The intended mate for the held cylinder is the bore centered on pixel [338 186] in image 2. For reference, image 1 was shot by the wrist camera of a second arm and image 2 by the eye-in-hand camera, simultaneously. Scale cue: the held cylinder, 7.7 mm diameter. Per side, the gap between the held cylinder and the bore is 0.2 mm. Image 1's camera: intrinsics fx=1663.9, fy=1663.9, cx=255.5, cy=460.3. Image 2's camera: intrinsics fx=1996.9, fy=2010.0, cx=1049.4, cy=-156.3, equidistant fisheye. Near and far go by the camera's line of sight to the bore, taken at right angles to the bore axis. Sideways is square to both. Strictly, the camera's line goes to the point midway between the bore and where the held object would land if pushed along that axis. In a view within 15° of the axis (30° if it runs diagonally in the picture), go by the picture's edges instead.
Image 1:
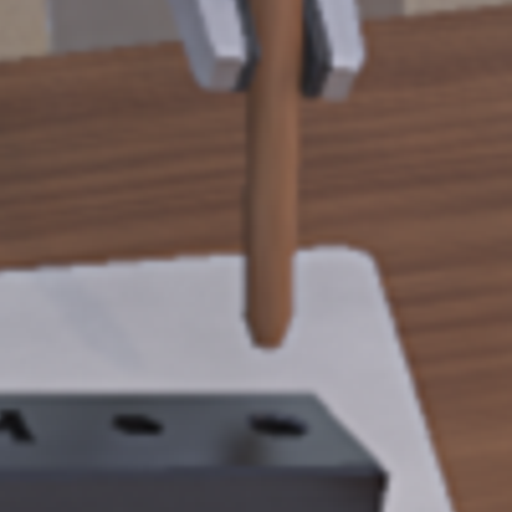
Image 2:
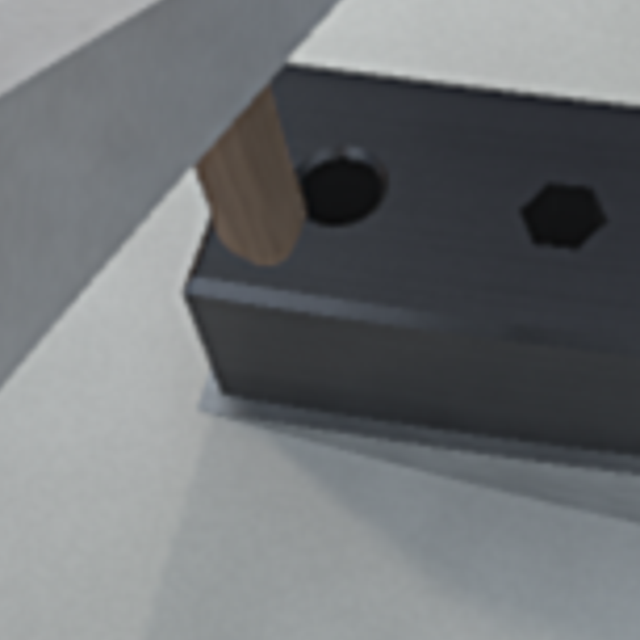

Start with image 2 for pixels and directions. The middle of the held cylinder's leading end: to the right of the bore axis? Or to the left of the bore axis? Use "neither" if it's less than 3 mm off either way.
left

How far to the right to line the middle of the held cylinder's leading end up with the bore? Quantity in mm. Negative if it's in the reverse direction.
7.4

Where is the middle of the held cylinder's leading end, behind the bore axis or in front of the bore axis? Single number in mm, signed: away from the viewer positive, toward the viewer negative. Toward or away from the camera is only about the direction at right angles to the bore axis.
-10.0

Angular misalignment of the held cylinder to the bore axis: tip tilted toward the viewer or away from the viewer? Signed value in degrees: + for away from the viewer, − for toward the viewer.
10

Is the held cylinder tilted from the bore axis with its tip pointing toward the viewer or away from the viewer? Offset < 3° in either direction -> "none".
away
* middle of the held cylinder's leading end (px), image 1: (267, 346)
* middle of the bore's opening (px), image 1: (278, 424)
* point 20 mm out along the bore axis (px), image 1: (299, 293)
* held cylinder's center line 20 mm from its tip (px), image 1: (270, 212)
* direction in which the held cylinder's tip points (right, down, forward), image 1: [-0.02, 0.96, 0.29]
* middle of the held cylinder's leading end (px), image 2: (268, 242)
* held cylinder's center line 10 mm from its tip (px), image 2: (248, 184)
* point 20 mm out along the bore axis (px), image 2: (301, 36)
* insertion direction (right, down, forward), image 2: [-0.10, 0.74, 0.66]
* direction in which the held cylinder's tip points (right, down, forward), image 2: [-0.17, 0.63, 0.76]
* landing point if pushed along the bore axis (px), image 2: (284, 293)
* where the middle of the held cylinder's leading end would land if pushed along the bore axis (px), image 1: (260, 391)
